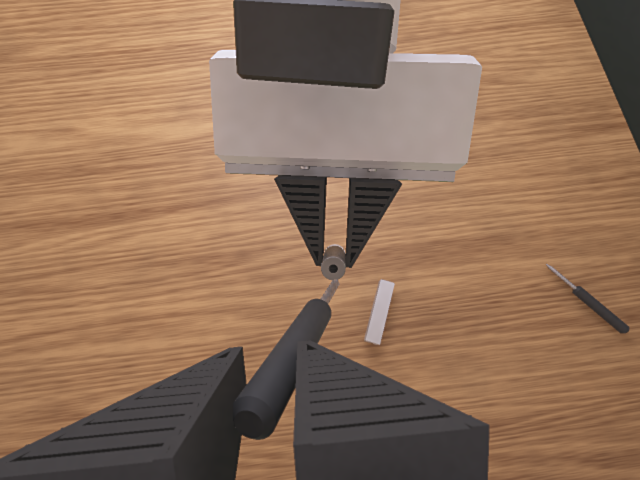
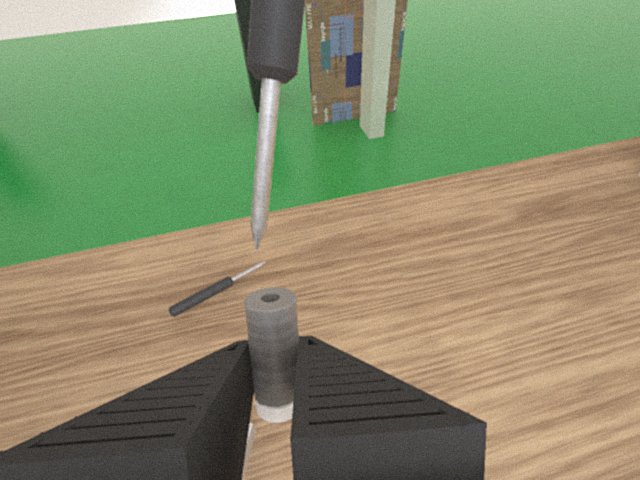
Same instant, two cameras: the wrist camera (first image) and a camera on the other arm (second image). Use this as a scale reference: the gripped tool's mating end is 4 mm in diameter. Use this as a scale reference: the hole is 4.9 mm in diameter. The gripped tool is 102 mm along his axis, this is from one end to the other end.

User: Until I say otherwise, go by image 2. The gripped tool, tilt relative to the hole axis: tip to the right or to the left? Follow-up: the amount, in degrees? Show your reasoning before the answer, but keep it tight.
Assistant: Tip at [256, 249]
50 mm back along its center line: [276, 19]
If it were straight, that would be at [234, 15]
The difference has a component of 42.3 px to the right
At about 4.98 px/mm, that's 42.3 / 4.98 = 8.5 mm
Its back end leans asin(8.5 / 50) = 10° that way, so its tip points to the left
Answer: 10 degrees left
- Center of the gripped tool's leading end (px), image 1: [337, 279]
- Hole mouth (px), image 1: [333, 268]
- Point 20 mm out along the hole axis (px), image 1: [332, 280]
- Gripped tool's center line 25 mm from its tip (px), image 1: [326, 297]
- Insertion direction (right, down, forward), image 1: [0.07, -0.19, 0.98]
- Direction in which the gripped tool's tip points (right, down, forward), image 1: [0.23, -0.19, 0.95]
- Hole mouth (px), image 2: [270, 297]
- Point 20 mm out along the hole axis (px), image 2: [263, 220]
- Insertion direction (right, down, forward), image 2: [0.04, 0.95, 0.31]
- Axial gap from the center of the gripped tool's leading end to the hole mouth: 12.2 mm
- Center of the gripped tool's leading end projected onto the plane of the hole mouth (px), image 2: [261, 294]
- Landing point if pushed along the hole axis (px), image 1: [337, 272]
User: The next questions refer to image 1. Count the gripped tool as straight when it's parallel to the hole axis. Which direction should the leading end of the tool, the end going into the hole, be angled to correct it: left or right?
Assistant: left
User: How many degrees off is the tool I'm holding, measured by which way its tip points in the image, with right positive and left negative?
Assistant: 10°
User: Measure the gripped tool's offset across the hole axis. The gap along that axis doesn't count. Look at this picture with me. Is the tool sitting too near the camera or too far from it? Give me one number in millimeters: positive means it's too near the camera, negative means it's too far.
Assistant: -2.0 mm
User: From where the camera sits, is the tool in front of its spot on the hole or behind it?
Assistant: behind
